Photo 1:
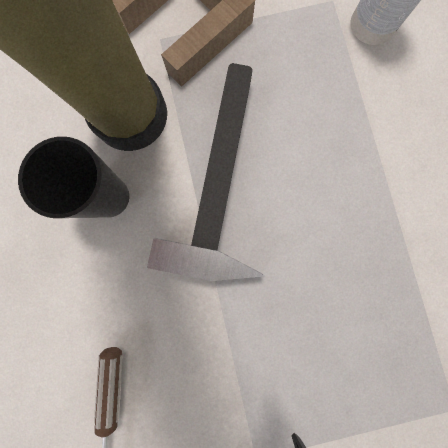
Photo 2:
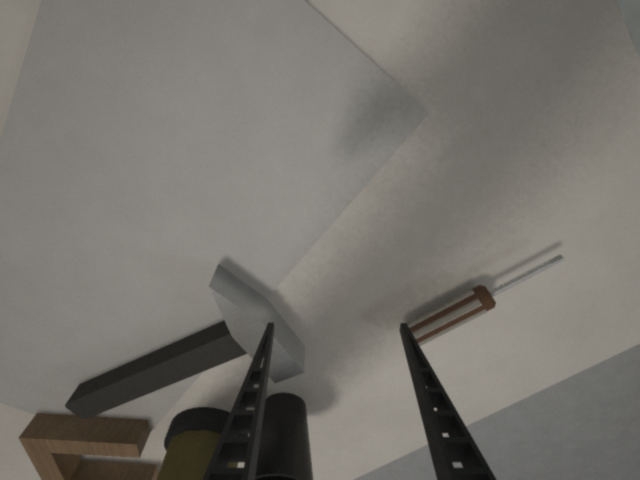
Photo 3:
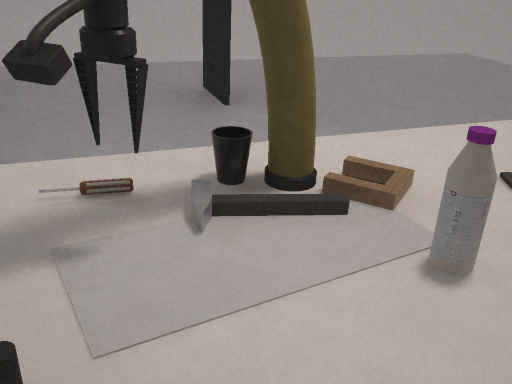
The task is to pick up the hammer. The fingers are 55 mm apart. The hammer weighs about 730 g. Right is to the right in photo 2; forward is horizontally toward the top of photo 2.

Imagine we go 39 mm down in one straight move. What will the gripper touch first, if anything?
Nothing
